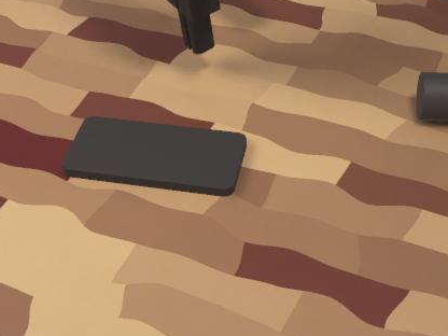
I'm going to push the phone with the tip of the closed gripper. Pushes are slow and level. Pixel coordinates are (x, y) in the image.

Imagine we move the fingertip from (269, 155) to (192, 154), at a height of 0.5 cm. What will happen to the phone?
It slides along with almost no turn.
